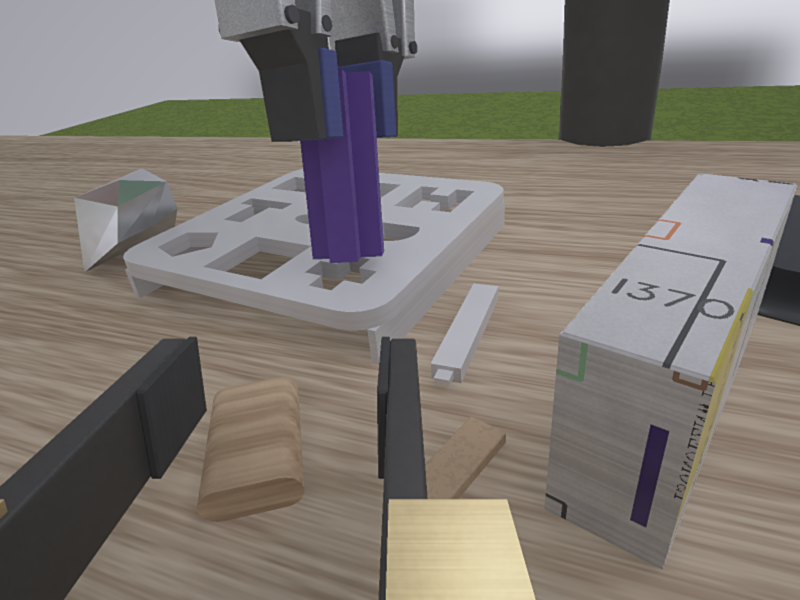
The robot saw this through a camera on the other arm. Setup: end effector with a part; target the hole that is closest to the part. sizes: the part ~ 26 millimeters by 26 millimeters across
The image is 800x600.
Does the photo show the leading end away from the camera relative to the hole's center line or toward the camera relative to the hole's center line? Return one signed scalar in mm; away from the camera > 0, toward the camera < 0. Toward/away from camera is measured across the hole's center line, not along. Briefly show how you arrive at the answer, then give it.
Leading end at (349, 255), hole at (340, 271)
Gap along the axis ≈ 4.7 mm
Pushed straight in, it lands at (350, 266)
Its miss has a component of 3.9 px away from the camera
Scale that way ≈ 1.17 px/mm
Offset = 3.9 / 1.17 = 3.3 mm
Answer: +3.3
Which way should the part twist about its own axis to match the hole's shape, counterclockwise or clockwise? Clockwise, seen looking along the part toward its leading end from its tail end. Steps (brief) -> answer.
Across its leading end, its midline runs from (315, 256) to (383, 253)
Matched to the hole, that would run from (322, 253) to (378, 257)
So it's rolled about 27° counterclockwise
Answer: Clockwise
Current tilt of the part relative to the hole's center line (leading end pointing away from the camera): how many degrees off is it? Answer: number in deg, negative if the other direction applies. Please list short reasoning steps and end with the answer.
If it were straight, the part would be seen about 65° from end-on
It's seen about 79° from end-on
Its tail end leans 79 - 65 = 14° away from the camera, so its leading end points toward the camera
Answer: -14
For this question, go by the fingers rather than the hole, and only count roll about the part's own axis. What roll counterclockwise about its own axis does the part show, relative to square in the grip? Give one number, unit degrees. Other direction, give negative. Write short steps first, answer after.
Across its leading end, its midline runs from (315, 256) to (383, 253)
Square in the fingers, that would run from (322, 253) to (378, 257)
So it's rolled about 27° counterclockwise
Answer: +27
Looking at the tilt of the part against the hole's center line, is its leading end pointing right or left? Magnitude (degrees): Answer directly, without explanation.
Left, 4°
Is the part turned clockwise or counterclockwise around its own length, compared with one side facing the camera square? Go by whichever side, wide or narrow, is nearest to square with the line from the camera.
Clockwise
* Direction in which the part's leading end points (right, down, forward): [0.06, 0.96, 0.28]
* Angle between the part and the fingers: 0°
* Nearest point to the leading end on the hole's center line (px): (338, 260)
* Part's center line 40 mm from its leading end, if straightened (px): (333, 149)
